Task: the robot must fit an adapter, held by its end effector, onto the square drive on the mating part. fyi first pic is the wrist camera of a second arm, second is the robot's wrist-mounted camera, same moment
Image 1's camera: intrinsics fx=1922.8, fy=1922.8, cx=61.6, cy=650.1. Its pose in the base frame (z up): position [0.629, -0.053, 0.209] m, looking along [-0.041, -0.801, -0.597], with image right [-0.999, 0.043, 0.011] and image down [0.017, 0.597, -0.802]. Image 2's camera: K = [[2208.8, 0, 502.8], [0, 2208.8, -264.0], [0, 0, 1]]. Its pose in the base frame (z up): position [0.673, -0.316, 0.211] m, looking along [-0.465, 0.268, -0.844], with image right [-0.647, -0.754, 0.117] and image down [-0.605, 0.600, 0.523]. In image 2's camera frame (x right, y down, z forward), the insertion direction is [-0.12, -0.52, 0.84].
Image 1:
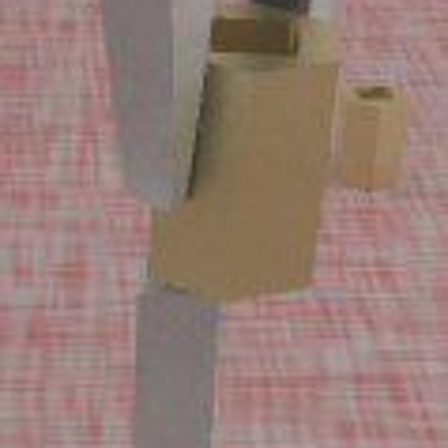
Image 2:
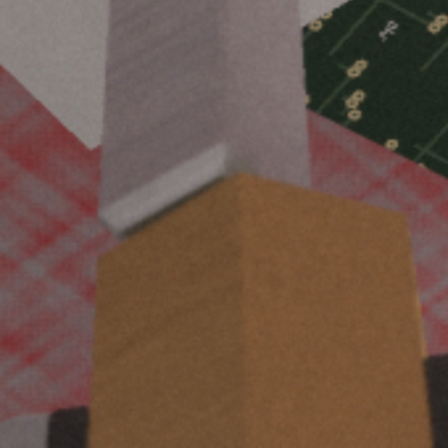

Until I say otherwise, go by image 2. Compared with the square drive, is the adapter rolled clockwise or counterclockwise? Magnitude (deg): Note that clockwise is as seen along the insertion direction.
3° counterclockwise
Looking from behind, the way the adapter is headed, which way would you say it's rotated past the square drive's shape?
Counterclockwise.
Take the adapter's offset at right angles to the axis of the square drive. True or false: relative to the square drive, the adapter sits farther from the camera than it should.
True
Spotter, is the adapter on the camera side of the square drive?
No
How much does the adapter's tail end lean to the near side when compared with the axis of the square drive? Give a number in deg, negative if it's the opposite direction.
-2
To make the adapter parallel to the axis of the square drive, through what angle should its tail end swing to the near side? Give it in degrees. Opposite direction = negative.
2
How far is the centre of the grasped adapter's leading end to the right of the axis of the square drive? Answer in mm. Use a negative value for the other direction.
3.3
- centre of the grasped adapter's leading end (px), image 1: (228, 261)
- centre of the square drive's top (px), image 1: (182, 266)
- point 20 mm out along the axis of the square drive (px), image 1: (191, 92)
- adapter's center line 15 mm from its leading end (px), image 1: (241, 133)
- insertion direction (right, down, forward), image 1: [-0.01, 0.80, 0.60]
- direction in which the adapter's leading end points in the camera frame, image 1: [-0.04, 0.79, 0.61]
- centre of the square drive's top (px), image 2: (206, 239)
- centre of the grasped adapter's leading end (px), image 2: (264, 292)
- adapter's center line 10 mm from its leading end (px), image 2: (269, 428)
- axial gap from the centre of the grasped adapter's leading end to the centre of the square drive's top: 0.7 mm
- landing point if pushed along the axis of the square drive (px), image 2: (264, 283)
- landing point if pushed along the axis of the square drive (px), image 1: (227, 267)
